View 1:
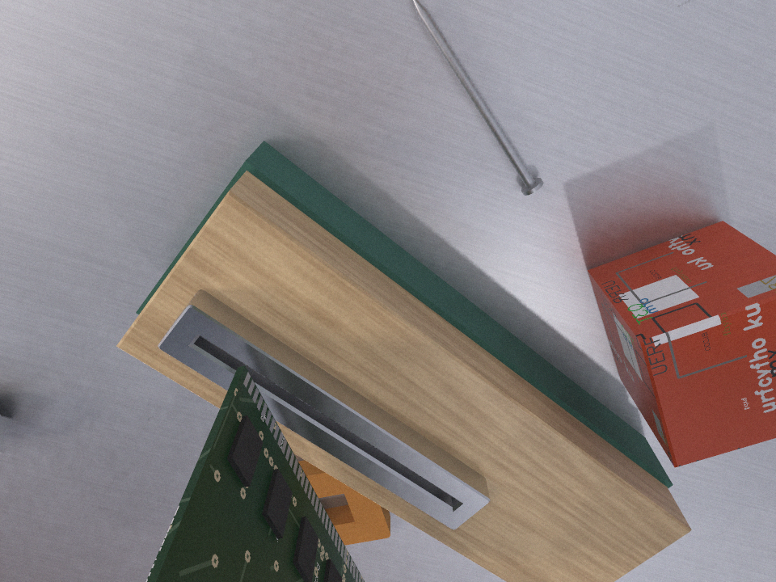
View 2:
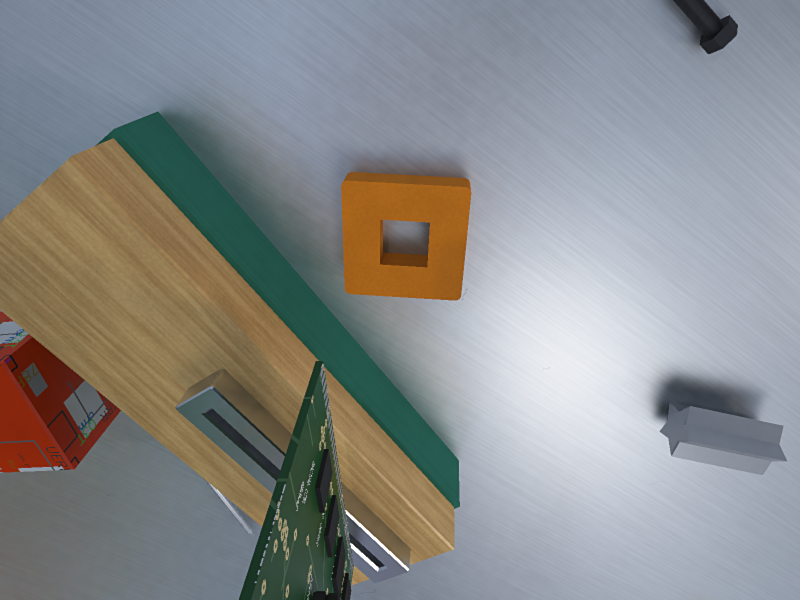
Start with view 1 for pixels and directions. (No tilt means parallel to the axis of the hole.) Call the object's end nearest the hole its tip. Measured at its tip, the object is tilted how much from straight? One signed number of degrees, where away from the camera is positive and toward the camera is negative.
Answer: -3°

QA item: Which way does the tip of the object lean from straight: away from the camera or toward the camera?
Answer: The tip leans 3° toward the camera.

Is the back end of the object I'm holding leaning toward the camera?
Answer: No.

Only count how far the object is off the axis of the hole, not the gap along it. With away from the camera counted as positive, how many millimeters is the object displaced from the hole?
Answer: 15 mm

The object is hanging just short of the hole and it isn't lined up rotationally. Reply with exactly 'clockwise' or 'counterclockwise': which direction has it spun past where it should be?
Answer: clockwise

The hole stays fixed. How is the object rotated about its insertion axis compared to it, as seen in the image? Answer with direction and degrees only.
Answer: clockwise 32 degrees

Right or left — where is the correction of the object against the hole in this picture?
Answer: Right
